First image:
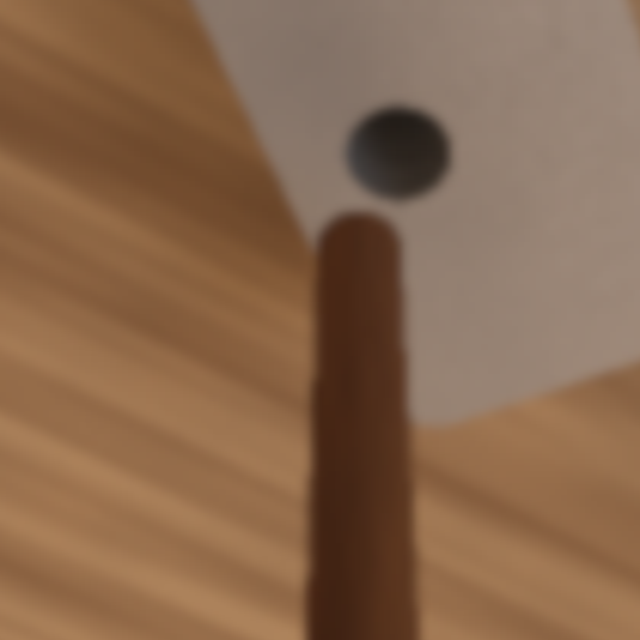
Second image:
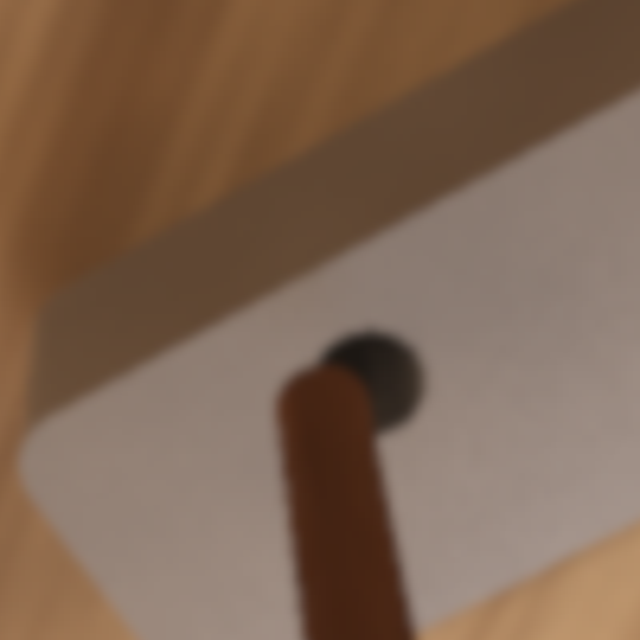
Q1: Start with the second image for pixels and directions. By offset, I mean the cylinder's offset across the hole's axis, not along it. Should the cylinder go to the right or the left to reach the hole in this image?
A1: The right

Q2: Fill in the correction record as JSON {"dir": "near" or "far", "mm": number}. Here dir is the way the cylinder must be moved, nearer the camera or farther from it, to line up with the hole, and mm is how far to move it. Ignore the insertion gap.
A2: {"dir": "far", "mm": 3}

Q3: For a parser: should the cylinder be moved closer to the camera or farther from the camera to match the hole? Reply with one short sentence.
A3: It should be moved farther from the camera.
